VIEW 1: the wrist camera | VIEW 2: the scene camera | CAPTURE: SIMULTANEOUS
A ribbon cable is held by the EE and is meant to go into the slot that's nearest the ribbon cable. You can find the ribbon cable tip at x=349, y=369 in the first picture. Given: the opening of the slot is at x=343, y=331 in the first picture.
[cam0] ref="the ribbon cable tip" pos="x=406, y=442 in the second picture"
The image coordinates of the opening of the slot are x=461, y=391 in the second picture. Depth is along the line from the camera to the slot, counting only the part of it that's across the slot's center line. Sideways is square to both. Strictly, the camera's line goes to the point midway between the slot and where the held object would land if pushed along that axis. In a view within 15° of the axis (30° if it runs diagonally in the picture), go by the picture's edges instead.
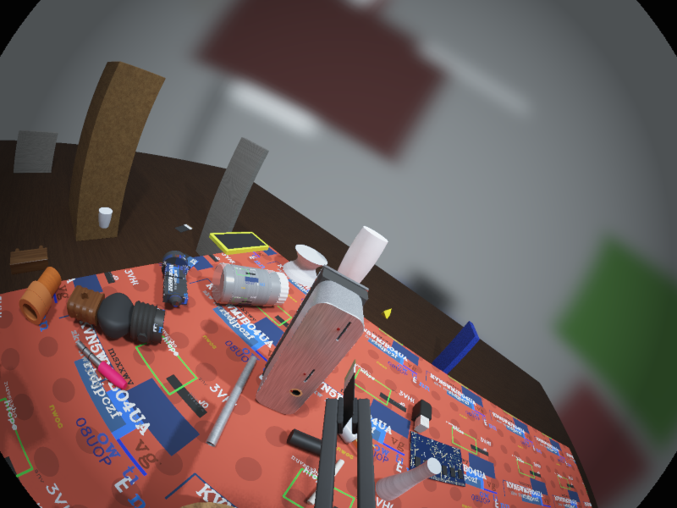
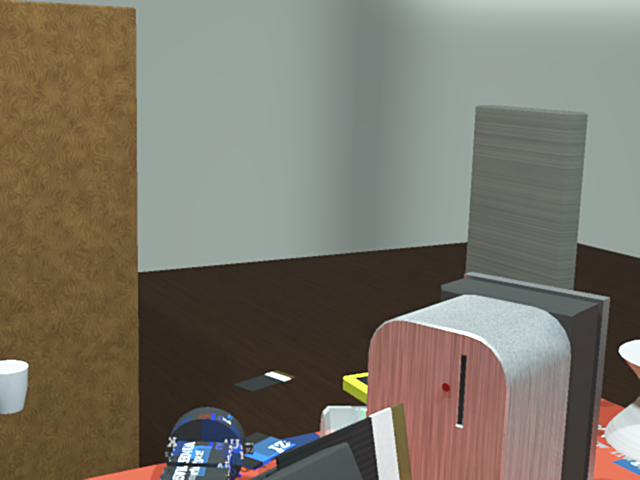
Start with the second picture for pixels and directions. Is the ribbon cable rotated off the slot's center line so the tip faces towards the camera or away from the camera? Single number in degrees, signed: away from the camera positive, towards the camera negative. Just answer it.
-2
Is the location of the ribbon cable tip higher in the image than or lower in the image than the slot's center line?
Lower
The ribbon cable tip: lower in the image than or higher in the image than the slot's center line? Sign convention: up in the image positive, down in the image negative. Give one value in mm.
-4
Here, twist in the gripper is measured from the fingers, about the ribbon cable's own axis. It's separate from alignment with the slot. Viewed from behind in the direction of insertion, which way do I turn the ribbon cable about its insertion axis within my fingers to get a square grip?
Anticlockwise
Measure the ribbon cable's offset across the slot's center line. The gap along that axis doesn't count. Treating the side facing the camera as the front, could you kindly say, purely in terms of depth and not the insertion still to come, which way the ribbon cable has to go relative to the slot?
Toward the back
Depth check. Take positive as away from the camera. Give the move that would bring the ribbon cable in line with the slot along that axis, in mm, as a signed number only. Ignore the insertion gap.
+4
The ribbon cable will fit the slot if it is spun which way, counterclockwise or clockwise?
clockwise
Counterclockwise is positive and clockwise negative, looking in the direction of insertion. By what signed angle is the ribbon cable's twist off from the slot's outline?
+11°
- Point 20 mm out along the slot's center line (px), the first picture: x=342, y=352
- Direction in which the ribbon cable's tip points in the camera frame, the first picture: [0.07, -0.28, 0.96]
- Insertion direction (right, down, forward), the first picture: [0.04, -0.30, 0.95]
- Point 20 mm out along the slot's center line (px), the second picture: x=411, y=415
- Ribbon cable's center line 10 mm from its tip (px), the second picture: x=375, y=457
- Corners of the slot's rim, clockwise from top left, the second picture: x=460, y=355, x=465, y=356, x=461, y=426, x=456, y=424
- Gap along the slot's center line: 30 mm
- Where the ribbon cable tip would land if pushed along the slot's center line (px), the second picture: x=482, y=402
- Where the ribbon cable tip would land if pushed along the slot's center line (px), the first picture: x=350, y=336
